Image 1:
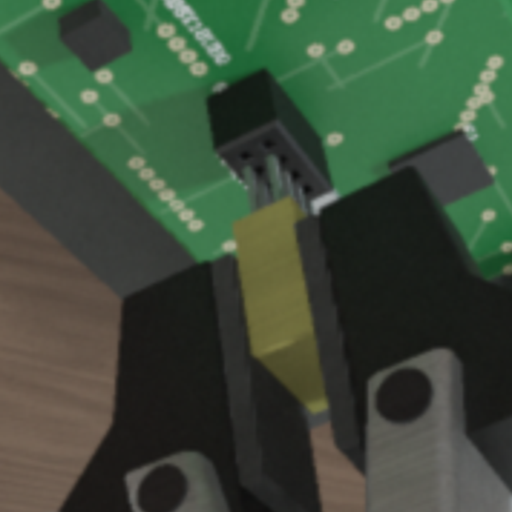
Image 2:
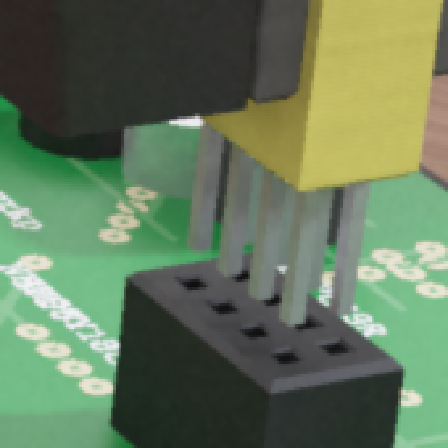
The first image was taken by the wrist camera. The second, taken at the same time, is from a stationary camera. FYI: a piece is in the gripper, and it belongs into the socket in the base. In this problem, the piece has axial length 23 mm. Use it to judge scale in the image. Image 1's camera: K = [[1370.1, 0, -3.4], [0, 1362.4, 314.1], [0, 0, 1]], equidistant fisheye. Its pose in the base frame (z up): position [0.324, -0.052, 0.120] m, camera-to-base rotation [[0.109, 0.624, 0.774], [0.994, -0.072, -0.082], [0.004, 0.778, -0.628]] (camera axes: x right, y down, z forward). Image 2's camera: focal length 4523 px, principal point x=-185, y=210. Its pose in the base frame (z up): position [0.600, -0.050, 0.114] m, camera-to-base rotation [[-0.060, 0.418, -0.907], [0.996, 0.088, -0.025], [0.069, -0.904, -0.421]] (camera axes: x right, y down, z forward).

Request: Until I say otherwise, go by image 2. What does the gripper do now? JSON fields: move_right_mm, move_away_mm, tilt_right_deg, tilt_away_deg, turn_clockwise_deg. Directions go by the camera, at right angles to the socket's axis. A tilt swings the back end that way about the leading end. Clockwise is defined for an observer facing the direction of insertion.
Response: {"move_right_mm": 0.0, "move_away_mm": 0.0, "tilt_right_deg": 0, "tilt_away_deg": 0, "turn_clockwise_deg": 0}
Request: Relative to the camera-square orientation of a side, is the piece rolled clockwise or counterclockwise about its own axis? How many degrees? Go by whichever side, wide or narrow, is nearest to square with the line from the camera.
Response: counterclockwise, 36°
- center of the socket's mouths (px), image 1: x=276, y=174
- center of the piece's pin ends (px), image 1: x=278, y=186
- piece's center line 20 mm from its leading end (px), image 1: x=310, y=351
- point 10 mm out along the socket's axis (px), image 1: x=291, y=251
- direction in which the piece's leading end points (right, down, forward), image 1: [-0.01, -0.78, 0.63]
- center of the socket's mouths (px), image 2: x=264, y=313
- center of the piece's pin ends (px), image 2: x=268, y=279
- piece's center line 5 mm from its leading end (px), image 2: x=281, y=176
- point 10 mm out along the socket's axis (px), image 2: x=289, y=106
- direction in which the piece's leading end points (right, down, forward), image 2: [-0.07, 0.90, 0.42]
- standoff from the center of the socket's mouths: 1.7 mm
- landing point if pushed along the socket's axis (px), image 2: x=264, y=313
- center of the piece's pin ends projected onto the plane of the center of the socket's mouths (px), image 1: x=276, y=174
